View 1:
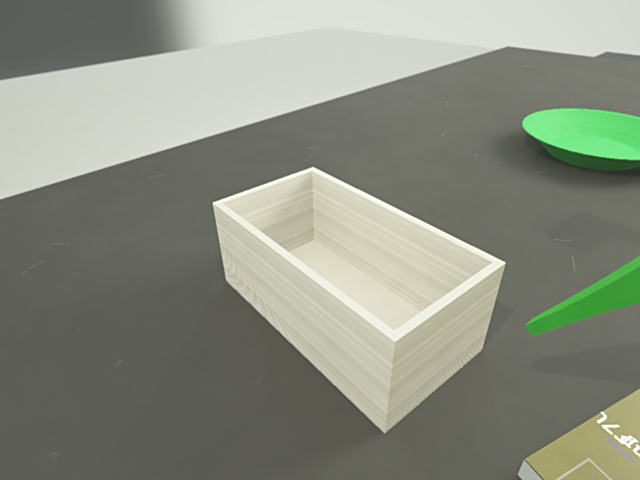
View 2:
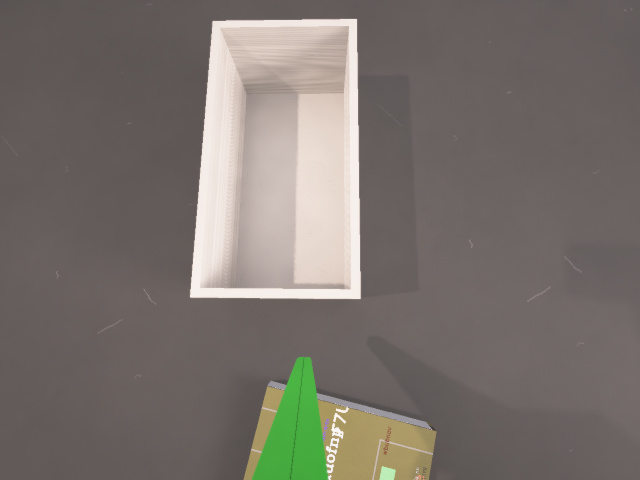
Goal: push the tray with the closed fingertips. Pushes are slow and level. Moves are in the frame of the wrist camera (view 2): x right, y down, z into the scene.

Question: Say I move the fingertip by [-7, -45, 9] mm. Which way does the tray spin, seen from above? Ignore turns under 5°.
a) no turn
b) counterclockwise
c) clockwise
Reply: a

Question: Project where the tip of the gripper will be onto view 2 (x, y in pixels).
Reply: [290, 255]

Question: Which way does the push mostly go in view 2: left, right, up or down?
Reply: up

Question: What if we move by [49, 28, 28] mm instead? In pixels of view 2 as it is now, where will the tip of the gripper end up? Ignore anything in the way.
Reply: [400, 393]

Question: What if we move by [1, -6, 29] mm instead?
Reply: [308, 329]
